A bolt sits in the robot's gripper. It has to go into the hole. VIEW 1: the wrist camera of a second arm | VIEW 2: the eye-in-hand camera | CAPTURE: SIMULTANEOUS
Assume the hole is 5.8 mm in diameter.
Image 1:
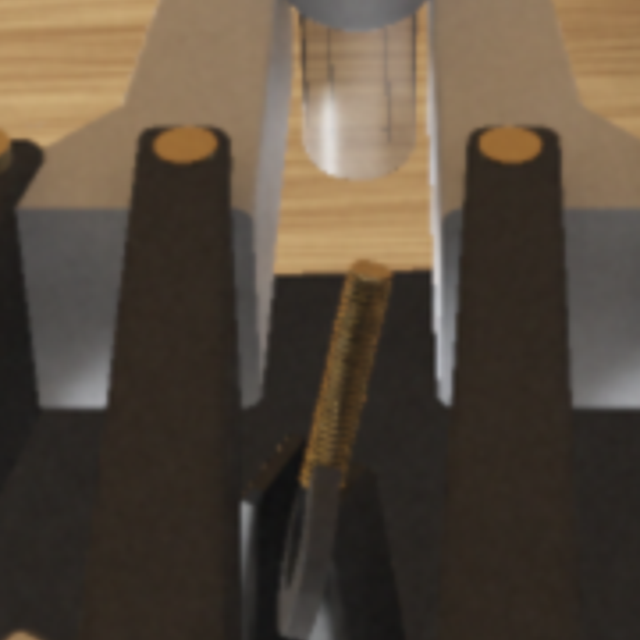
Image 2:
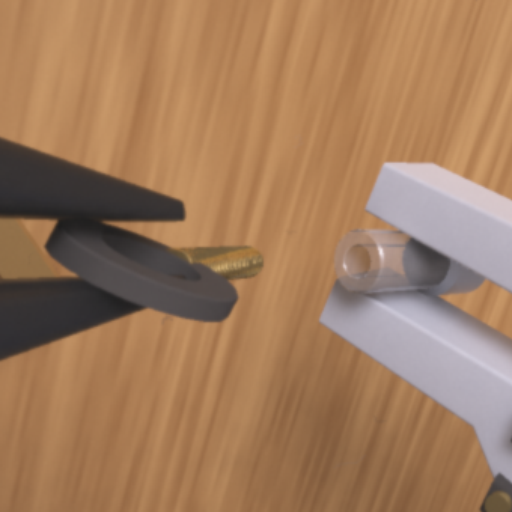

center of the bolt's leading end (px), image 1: [371, 268]
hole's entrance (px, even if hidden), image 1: [360, 142]
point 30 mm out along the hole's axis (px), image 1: [362, 336]
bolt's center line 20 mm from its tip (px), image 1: [333, 432]
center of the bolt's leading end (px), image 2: [248, 261]
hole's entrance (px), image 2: [356, 261]
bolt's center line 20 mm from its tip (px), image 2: [194, 265]
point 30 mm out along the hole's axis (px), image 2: [214, 264]
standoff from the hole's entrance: 21.5 mm
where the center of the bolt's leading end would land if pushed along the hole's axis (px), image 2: [345, 259]
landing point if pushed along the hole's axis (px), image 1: [370, 126]
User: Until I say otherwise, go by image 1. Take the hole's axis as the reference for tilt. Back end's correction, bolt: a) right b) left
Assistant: a
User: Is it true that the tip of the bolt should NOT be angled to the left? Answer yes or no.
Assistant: no
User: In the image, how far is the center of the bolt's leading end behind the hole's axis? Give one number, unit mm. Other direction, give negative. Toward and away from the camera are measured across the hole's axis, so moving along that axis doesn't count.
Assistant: +2.3
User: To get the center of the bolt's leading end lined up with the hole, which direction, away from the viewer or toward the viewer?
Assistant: toward
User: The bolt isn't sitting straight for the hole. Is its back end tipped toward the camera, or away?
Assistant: Toward
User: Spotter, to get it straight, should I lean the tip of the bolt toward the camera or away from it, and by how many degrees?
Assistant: Toward the camera, 25°
